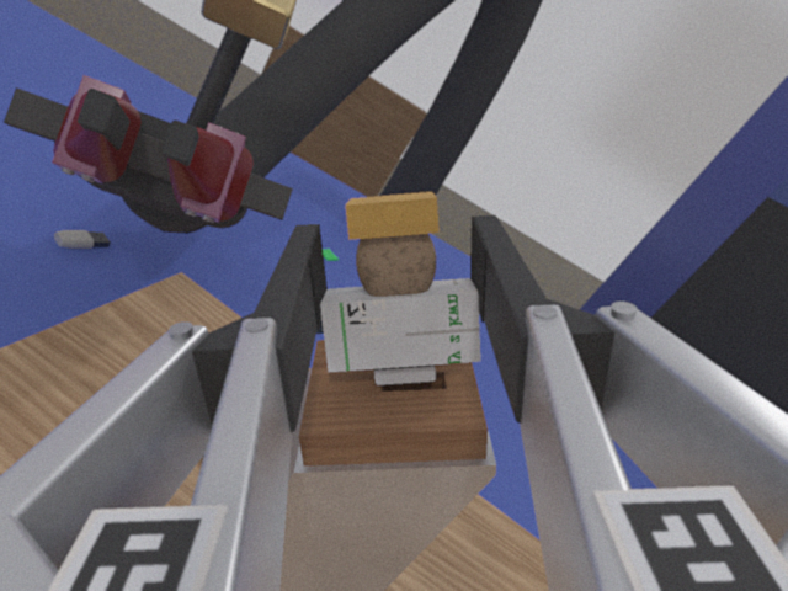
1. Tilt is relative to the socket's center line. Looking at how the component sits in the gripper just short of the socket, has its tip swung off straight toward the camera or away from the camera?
Its tip has swung 14° toward the camera.
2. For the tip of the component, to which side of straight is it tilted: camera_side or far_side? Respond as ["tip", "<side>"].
["tip", "camera_side"]
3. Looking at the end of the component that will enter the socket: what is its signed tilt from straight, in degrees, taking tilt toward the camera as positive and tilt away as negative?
14°
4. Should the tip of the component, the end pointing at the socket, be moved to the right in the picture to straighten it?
No
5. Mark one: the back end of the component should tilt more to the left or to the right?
right
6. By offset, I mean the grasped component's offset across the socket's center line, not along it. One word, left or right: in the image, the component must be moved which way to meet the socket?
right
